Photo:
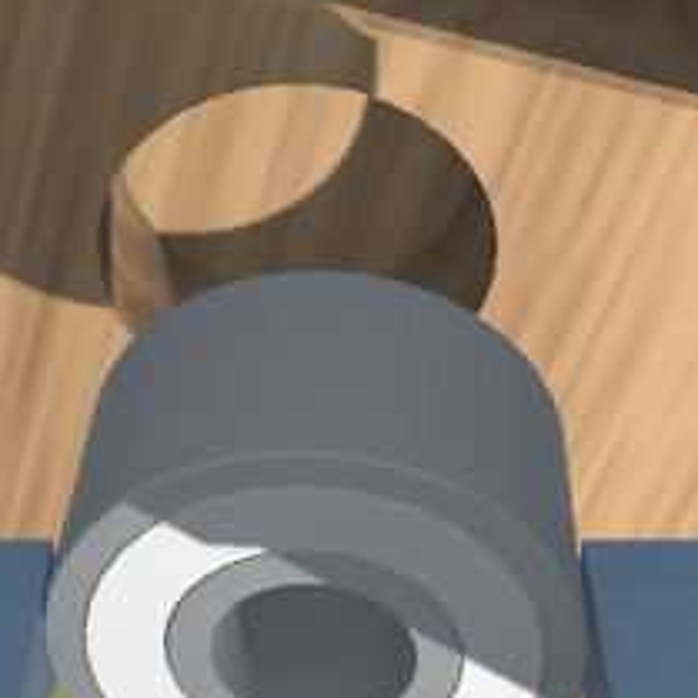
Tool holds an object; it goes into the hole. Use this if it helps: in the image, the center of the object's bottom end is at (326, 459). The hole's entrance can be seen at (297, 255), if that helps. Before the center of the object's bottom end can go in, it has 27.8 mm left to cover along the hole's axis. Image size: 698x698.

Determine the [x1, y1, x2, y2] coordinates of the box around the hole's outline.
[97, 85, 497, 405]
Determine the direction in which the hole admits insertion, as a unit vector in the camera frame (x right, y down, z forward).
[0.00, -0.47, 0.88]
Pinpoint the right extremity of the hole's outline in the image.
(497, 256)
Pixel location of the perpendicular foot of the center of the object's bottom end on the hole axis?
(293, 462)
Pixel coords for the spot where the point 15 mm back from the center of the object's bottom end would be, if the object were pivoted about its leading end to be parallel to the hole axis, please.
(327, 608)
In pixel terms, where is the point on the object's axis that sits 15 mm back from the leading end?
(316, 608)
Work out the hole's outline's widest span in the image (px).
399 px
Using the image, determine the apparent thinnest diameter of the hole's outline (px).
319 px
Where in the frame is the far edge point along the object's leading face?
(324, 622)
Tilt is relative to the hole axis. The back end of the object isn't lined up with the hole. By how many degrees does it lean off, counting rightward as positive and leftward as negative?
-3.2°
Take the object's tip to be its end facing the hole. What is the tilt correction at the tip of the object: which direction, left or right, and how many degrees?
Left, 3.2°
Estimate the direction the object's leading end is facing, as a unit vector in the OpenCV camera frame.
[0.06, -0.47, 0.88]
